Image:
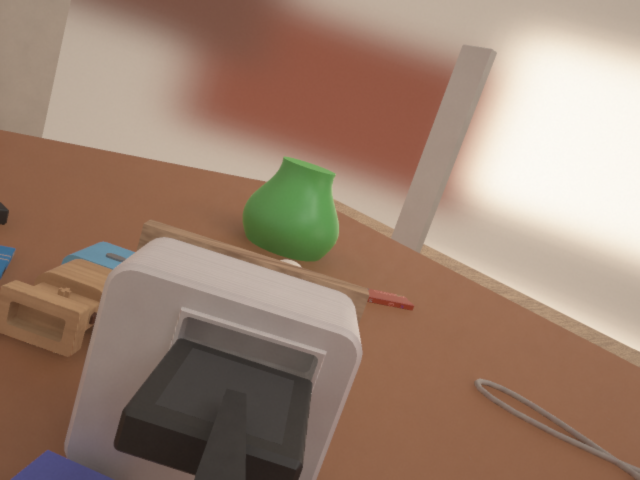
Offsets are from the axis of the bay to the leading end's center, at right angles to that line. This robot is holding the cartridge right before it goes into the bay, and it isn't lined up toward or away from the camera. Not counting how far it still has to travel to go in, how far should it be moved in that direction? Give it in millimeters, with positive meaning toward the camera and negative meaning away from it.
+4 mm

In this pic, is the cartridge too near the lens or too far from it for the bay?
Too far

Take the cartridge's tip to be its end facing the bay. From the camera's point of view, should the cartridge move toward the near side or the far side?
Toward the near side.

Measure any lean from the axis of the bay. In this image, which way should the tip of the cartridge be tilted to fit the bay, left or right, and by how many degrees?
Left, 3 degrees

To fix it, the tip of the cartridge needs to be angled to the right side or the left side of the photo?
It needs to be angled to the left side.
